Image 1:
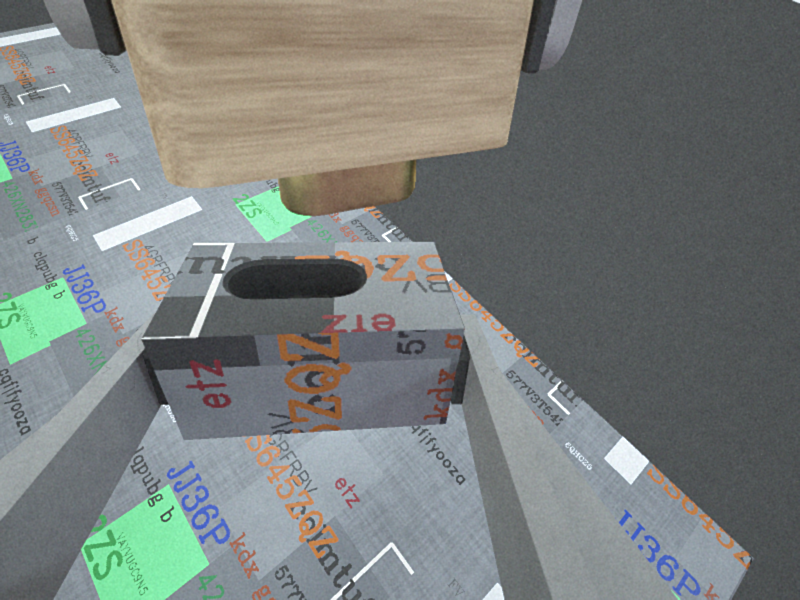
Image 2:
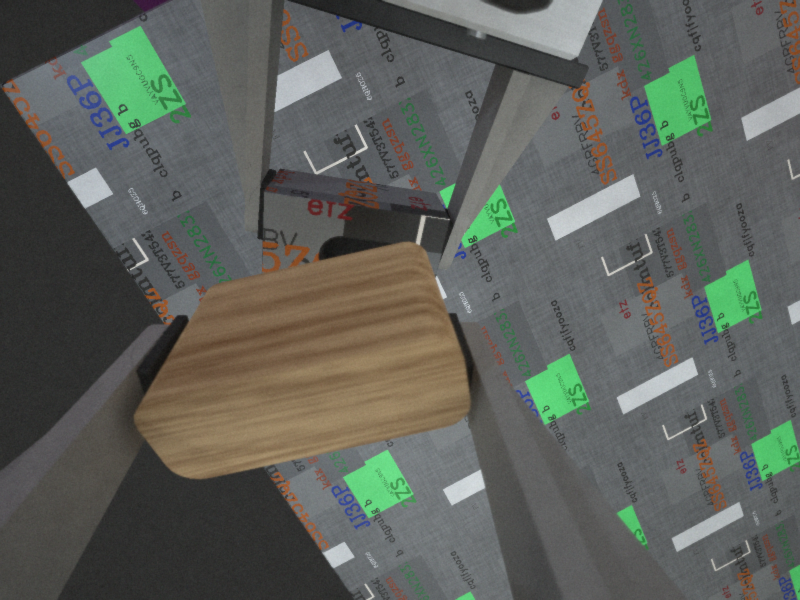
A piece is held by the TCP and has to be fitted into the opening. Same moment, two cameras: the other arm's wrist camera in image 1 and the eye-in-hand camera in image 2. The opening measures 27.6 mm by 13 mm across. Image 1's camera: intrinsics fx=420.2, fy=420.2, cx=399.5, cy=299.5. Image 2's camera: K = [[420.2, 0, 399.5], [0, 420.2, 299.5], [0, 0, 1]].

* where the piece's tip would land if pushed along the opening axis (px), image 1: (351, 277)
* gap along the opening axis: 17.9 mm
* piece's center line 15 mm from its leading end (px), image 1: (347, 111)
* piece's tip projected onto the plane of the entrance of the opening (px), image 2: (329, 255)
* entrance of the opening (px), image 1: (296, 277)
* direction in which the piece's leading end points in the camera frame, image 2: [-0.10, -0.52, 0.85]
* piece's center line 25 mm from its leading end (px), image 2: (318, 333)
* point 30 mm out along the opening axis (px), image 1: (280, 127)
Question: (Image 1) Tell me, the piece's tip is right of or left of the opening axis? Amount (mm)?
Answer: 11.4 mm right
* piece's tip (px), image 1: (350, 197)
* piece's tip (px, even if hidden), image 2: (324, 281)
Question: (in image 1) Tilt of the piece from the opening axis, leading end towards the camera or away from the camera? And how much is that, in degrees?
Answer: 1 deg towards
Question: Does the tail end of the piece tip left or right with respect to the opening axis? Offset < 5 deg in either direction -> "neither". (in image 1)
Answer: neither
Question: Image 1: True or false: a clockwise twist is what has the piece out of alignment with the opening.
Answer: False
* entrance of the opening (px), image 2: (364, 260)
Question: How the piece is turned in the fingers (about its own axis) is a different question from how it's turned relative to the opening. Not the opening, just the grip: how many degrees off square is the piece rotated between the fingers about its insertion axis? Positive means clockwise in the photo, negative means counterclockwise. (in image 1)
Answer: -13°
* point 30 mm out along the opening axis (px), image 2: (365, 309)
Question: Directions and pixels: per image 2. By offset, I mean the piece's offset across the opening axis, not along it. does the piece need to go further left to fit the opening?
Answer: no
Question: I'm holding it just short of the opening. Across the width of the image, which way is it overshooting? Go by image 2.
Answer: To the left.
